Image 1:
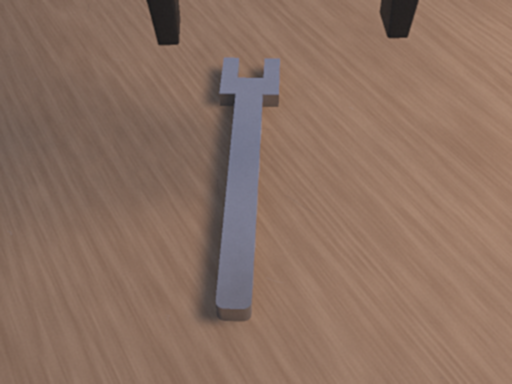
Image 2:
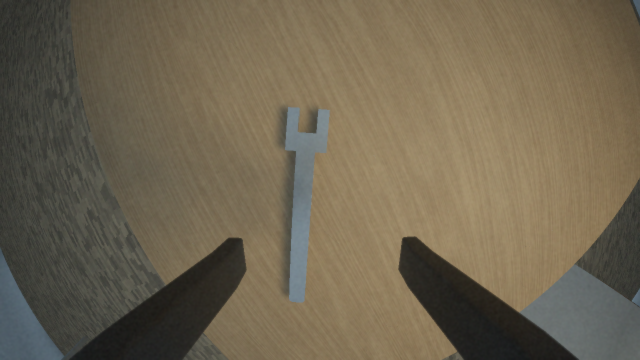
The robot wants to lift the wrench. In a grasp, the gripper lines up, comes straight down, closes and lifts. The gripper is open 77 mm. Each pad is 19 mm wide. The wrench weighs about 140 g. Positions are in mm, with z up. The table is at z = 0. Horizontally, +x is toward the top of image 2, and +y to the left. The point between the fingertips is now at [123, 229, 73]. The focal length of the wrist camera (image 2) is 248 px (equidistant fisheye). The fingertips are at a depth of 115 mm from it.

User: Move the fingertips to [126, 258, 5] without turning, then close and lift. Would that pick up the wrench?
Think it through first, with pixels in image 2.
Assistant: Open fingertips: [234, 208] and [335, 209]
Their height above the table: 5 mm
Way in: clear.
The fingers overlap it by 3 mm from their tips.
Width at the pads: 12 mm
Once gripped, the pads press on it head-on.
Weight: about 140 g
Center of mass: [302, 206], 2 mm horizontally from the middle of where it's gripped
The pads can hold that.
Answer: Yes.

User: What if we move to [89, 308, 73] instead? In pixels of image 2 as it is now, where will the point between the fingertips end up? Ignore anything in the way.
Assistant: [188, 298]

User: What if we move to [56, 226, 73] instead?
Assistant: [326, 348]
